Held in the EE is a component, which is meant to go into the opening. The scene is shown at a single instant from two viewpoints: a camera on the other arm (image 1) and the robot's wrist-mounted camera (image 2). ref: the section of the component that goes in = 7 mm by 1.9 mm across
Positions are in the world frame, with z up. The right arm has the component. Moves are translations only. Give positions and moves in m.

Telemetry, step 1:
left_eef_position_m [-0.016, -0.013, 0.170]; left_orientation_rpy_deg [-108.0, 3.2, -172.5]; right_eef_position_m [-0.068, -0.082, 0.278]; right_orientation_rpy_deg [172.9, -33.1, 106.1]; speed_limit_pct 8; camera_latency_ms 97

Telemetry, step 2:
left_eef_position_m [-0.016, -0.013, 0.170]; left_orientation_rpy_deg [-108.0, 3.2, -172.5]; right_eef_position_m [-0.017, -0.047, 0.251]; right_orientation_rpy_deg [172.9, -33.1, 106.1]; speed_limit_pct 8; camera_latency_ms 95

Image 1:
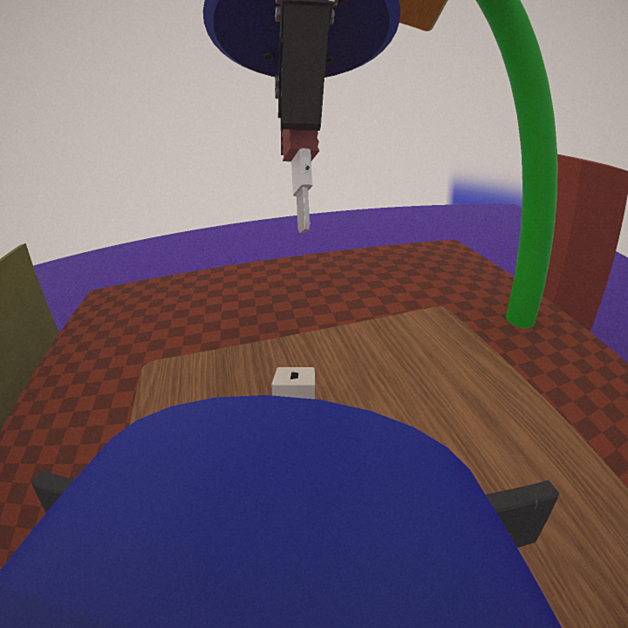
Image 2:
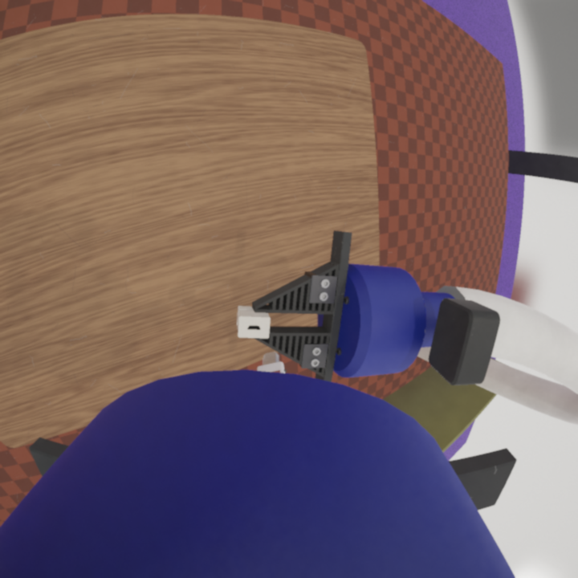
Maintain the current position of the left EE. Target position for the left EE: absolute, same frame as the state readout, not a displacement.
[-0.016, -0.013, 0.170]
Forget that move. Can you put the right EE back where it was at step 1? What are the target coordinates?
[-0.068, -0.082, 0.278]
